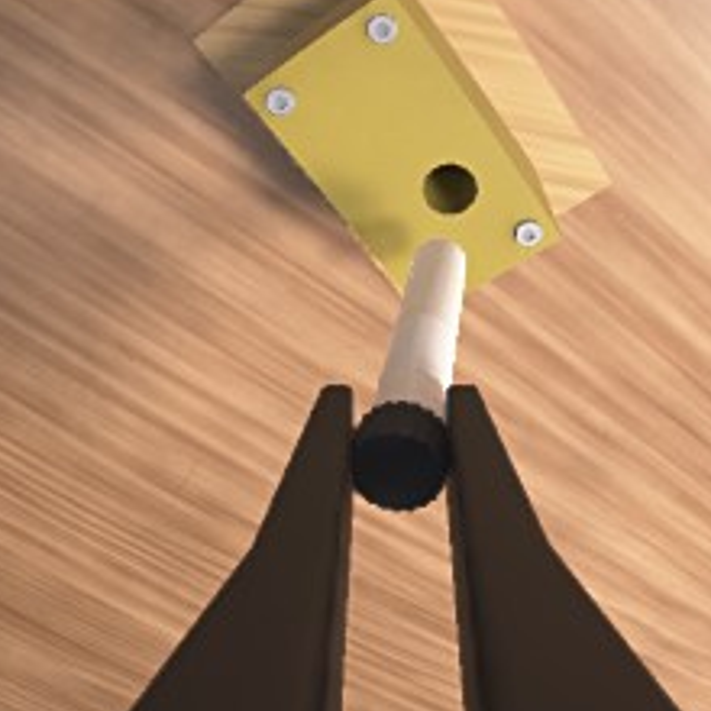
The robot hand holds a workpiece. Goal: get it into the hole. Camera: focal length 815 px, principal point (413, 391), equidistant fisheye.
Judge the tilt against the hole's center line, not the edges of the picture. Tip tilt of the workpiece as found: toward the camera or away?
As found, the tip is tilted 3° away from the camera.
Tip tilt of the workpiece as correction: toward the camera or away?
As correction, the tip should be tilted 3° toward the camera.
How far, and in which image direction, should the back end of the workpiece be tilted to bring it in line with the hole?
6° to the right
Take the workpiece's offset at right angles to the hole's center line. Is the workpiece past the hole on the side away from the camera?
Yes
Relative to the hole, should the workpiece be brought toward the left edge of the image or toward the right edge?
It should be brought toward the right edge.
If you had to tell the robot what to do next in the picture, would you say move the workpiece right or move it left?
I'd say move it right.
